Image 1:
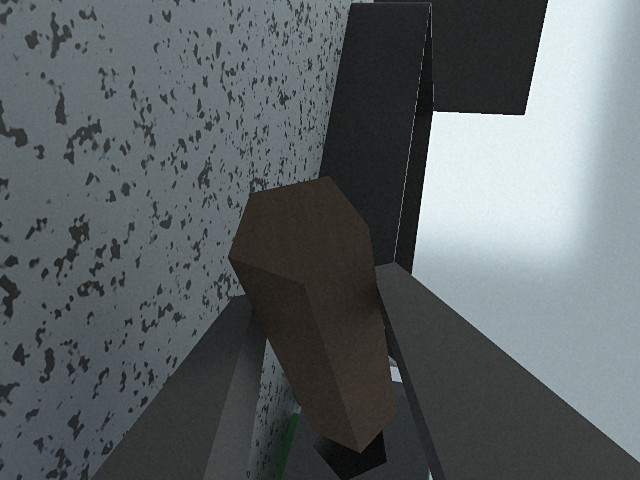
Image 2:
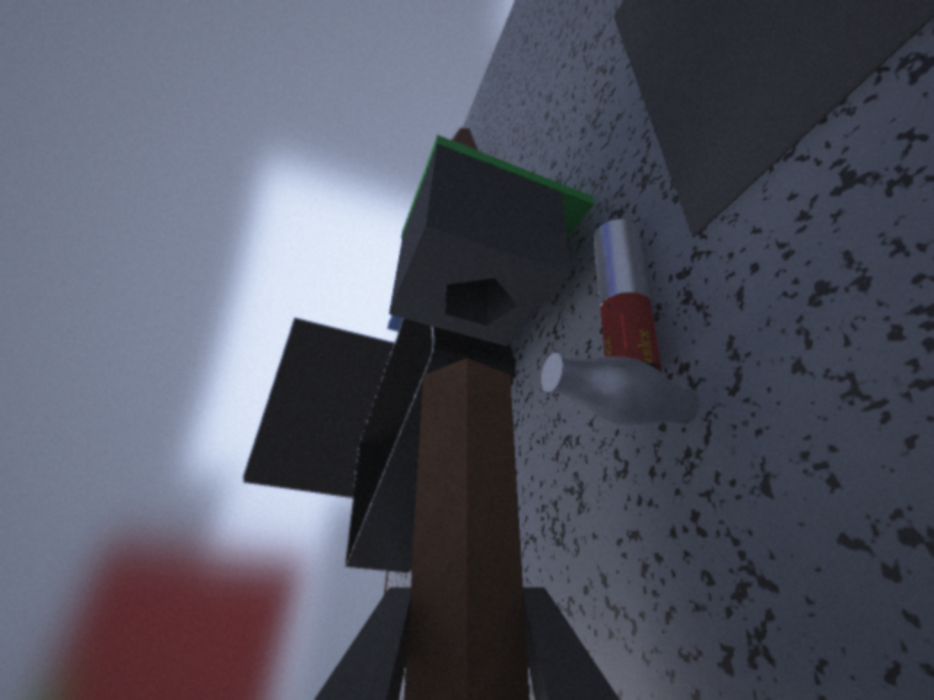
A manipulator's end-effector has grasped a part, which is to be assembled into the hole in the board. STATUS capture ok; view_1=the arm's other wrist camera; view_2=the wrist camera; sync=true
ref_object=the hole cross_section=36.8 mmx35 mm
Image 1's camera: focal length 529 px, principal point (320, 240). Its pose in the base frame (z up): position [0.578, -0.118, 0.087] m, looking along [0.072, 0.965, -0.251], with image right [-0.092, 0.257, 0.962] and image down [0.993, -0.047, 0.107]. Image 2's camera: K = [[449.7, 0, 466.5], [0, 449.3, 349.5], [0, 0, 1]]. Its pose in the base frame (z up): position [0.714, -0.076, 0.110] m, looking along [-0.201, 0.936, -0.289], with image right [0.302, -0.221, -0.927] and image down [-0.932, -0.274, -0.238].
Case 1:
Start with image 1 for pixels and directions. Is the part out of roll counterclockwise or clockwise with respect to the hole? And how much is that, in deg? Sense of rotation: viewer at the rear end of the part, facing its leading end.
counterclockwise, 22°
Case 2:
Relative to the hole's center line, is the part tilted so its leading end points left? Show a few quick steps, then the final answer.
Leading end at (352, 408)
50 mm back along its center line: (334, 351)
If it were straight, that would be at (341, 350)
The difference has a component of 6.5 px left
At about 2.86 px/mm, that's 6.5 / 2.86 = 2.3 mm
Its rear end leans asin(2.3 / 50) = 3° that way, so its leading end points right
So: no
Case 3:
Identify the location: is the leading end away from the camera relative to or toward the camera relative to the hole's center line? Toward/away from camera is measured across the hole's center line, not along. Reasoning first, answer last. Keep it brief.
Image 1: leading end at (352, 408), hole at (351, 441)
Image 2: leading end at (466, 381), hole at (478, 302)
Let g be the gap along the axis, d the offset away from image 1's camera, and s the offset to the right in image 1
s ≈ 3.3 mm
In image 1 it looks 12.6 mm out along the axis: 0.34 g + 0.94 d - 0.02 s = 12.6
In image 2 it looks 33.4 mm out along the axis: 0.78 g + 0.63 d + 0.02 s = 33.4
Solving: g = 45.0 mm, d = -2.8 mm
So: toward
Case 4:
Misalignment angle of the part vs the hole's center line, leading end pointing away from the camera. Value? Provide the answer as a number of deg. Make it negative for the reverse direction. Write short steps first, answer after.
If it were straight, the part would be seen about 23° from end-on
It's seen about 23° from end-on
Its rear end leans 23 - 23 = 0°
So: 0
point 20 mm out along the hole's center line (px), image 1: (348, 426)
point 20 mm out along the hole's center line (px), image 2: (476, 336)
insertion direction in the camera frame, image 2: [0.05, -0.84, 0.54]
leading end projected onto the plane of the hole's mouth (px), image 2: (471, 298)
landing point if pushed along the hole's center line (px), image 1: (359, 446)
